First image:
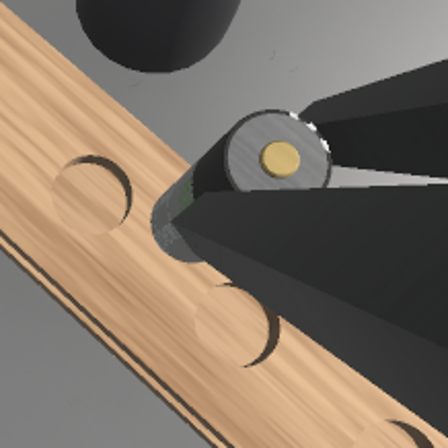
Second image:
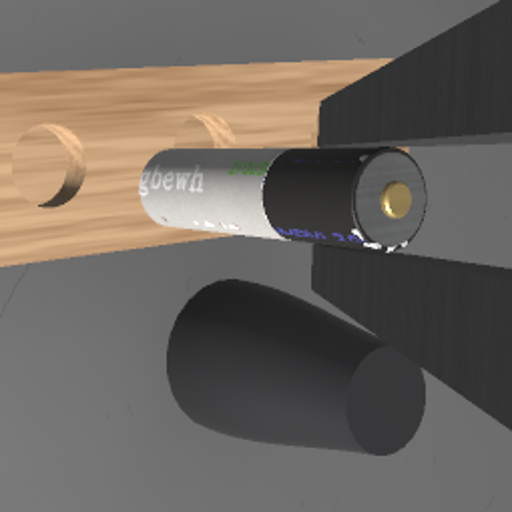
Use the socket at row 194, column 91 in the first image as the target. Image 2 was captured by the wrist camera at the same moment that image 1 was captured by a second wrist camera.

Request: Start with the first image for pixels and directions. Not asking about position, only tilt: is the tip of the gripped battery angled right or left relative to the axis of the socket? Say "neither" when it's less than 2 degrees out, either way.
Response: neither

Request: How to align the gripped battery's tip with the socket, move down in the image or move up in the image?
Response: Up

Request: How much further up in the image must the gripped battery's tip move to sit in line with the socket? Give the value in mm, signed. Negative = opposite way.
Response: 7.8

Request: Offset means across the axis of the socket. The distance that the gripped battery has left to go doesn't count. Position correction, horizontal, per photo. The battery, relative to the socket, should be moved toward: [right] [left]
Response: Left

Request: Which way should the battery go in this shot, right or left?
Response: It should go left.
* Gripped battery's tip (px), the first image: (189, 224)
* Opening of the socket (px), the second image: (205, 151)
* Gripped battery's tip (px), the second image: (170, 187)
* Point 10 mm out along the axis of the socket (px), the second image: (238, 151)
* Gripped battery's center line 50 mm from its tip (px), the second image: (391, 199)
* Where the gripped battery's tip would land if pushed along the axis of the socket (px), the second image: (137, 185)
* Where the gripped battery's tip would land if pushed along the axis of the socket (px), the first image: (176, 233)

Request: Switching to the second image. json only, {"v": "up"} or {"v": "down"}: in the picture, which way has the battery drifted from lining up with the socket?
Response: {"v": "down"}

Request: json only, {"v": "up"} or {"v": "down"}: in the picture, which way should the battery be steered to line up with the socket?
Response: {"v": "up"}

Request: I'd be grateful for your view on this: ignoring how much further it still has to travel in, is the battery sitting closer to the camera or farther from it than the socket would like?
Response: closer
